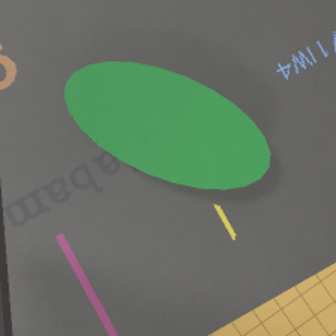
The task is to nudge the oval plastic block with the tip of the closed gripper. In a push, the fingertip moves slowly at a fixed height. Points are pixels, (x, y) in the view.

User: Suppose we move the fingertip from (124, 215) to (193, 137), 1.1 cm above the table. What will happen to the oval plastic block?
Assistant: It slides, and turns counterclockwise by about 35° (seen from above).
